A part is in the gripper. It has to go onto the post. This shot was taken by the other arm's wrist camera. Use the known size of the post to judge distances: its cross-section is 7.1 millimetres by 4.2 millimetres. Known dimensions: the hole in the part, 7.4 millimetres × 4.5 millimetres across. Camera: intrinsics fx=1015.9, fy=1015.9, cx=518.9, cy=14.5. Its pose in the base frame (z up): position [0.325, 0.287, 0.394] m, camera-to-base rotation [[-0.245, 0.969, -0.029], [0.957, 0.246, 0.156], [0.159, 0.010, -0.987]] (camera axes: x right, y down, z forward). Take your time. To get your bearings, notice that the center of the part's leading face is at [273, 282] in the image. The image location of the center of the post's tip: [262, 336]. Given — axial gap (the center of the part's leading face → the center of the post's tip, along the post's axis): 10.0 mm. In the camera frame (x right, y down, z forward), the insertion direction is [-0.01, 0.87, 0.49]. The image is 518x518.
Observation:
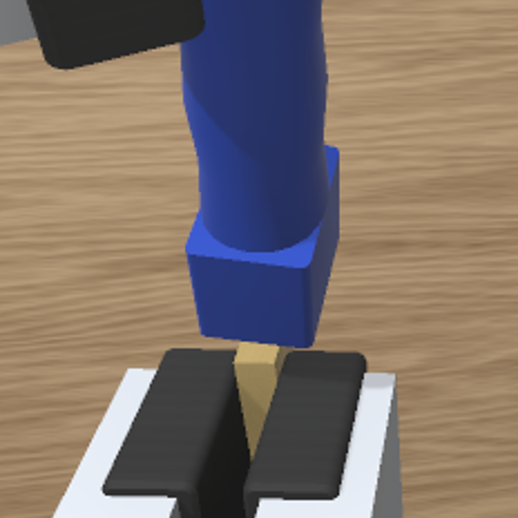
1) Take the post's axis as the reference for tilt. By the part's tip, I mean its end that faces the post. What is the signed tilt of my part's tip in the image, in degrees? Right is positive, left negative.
-2°
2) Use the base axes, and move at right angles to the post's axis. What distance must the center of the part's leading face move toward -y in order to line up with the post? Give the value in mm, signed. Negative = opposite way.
2.6
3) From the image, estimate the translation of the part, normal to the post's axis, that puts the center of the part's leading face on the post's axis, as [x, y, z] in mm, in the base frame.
[-0.5, -2.6, -2.3]
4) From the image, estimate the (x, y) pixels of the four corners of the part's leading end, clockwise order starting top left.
[237, 219], [340, 232], [312, 351], [198, 337]
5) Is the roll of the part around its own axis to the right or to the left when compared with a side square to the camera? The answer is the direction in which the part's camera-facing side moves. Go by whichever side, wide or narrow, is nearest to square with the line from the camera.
Left
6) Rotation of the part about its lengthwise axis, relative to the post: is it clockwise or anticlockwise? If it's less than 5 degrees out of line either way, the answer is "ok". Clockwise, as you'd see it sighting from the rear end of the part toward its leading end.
ok
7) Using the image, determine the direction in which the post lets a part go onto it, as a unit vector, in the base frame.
[0.83, 0.28, -0.47]
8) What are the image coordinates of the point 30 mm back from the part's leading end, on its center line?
[255, 73]
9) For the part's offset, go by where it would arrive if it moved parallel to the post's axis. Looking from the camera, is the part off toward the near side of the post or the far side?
Near side
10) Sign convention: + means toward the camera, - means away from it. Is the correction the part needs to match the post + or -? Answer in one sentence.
The correction is -.
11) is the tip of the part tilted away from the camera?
yes
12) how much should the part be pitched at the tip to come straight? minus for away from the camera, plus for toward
+14°
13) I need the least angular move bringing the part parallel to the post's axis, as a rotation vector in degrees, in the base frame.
[6, -13, 3]
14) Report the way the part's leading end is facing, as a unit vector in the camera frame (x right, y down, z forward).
[-0.12, 0.73, 0.67]
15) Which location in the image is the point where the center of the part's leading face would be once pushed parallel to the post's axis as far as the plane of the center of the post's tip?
[283, 353]
